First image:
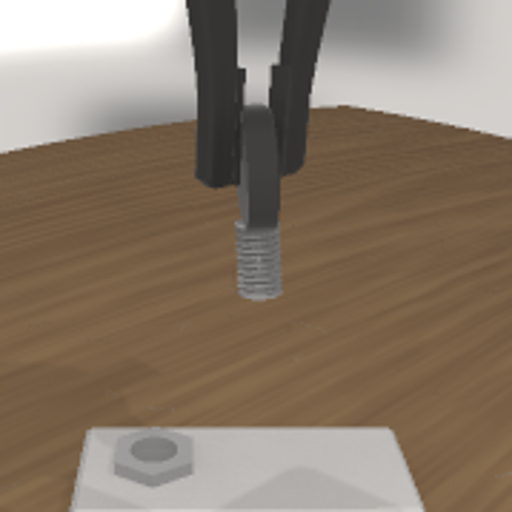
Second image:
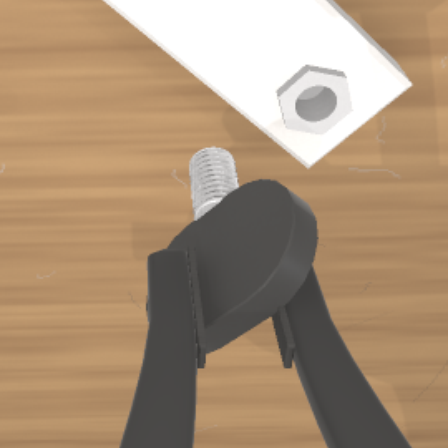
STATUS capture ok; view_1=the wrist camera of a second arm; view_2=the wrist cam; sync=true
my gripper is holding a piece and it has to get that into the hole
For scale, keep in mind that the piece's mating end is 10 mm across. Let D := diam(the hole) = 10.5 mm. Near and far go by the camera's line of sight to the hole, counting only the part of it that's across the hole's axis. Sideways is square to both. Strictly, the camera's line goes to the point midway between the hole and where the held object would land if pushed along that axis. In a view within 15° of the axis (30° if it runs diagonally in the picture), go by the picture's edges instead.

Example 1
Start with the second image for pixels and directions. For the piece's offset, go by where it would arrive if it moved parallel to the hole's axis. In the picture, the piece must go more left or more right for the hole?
More right
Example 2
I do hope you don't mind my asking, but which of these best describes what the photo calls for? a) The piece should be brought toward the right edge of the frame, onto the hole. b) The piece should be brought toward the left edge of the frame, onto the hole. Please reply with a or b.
a
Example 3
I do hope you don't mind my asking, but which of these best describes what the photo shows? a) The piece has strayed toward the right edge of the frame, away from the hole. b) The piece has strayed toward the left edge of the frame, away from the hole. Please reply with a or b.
b
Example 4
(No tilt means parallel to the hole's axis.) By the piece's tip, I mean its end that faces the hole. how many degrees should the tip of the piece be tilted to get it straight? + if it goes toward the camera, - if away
-4.8°
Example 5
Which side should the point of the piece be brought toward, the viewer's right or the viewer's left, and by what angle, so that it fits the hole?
The viewer's left, 1.9°
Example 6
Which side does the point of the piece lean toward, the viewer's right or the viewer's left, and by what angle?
The viewer's right, 1.9°
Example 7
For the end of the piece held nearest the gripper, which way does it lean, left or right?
left
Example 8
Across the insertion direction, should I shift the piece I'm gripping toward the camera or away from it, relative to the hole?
I should shift it away from the camera.
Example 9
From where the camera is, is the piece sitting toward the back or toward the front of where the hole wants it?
front
